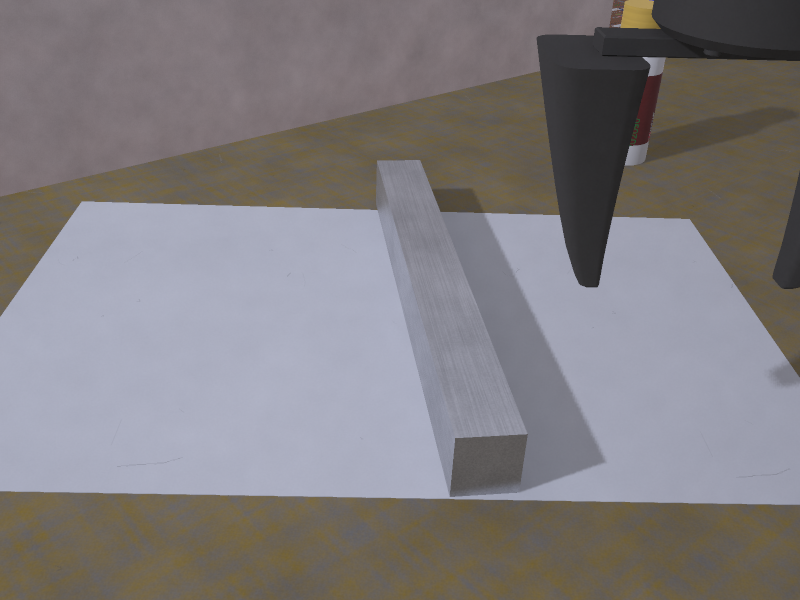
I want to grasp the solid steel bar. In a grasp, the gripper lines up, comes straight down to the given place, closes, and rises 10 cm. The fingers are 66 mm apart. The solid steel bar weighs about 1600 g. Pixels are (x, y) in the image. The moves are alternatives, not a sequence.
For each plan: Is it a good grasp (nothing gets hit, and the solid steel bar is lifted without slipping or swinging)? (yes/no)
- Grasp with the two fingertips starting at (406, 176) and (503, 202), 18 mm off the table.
no
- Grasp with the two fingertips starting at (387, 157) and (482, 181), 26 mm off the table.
no
